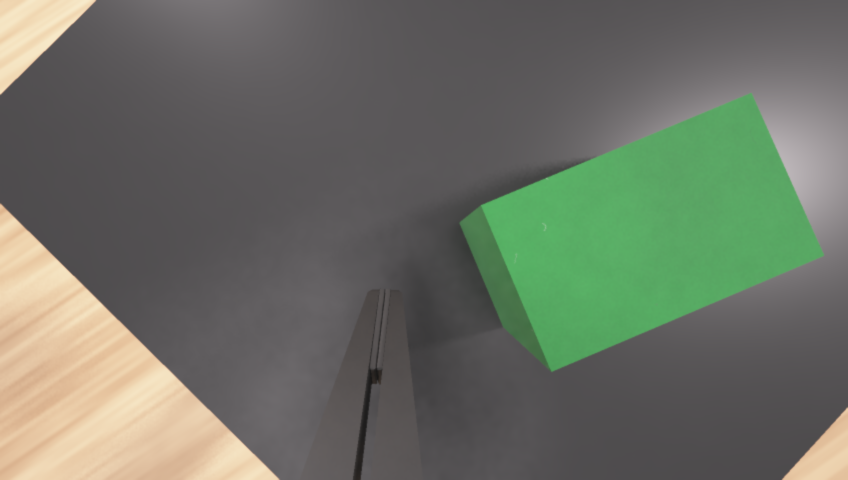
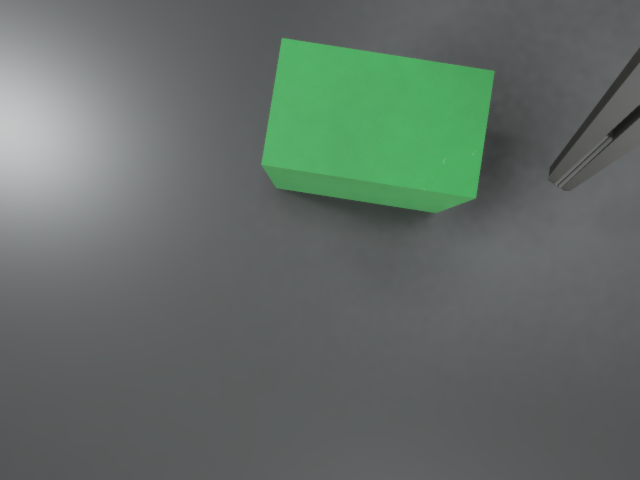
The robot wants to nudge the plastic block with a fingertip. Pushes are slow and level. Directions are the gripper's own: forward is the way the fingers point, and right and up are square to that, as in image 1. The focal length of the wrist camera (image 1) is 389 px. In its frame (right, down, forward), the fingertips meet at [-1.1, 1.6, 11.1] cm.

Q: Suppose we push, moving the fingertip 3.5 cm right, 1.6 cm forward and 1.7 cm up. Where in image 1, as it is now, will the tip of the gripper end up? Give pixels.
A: [508, 216]

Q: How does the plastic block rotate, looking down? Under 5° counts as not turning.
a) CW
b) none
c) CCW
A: a

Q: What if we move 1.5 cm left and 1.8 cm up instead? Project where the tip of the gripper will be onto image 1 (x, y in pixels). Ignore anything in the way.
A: [323, 248]
